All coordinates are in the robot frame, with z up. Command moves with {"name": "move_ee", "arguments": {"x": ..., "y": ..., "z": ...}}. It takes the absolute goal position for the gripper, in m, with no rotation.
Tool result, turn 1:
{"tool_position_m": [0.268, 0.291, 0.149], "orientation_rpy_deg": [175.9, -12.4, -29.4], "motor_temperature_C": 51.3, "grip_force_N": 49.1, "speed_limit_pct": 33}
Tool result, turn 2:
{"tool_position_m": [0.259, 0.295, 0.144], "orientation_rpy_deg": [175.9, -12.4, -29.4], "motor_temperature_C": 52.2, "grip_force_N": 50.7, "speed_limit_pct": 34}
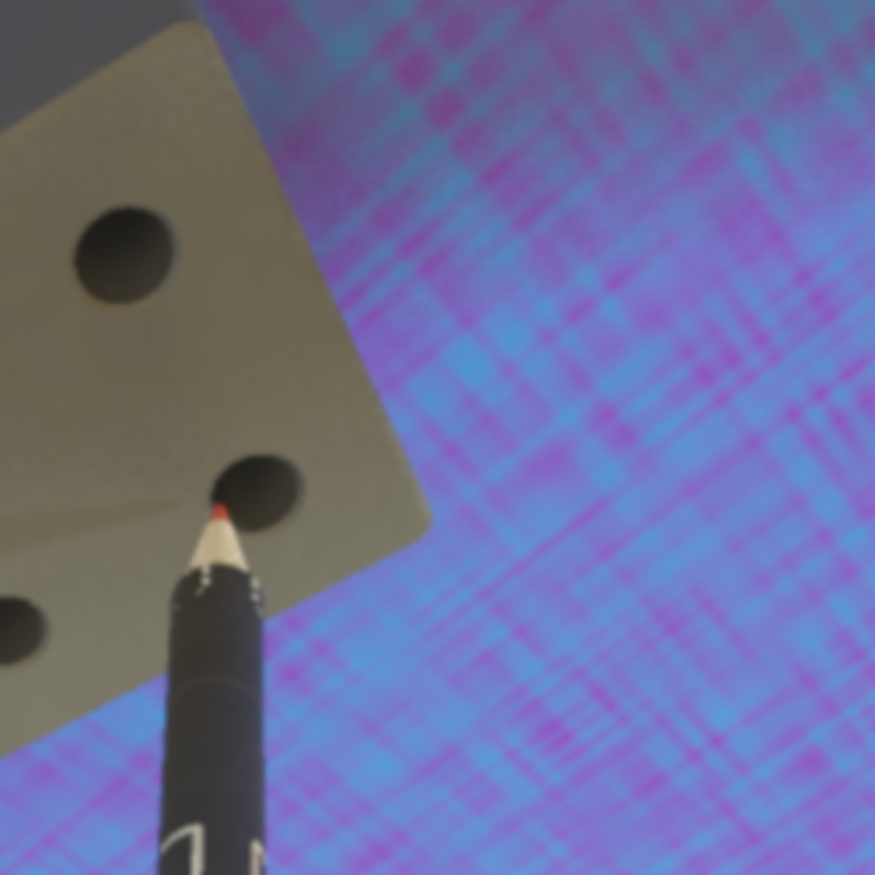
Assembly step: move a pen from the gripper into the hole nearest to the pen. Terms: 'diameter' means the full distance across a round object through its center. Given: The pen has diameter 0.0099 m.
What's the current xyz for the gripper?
[0.259, 0.295, 0.144]
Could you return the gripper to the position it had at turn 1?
{"name": "move_ee", "arguments": {"x": 0.268, "y": 0.291, "z": 0.149}}
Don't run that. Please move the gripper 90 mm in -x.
{"name": "move_ee", "arguments": {"x": 0.169, "y": 0.295, "z": 0.144}}
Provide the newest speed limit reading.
34%
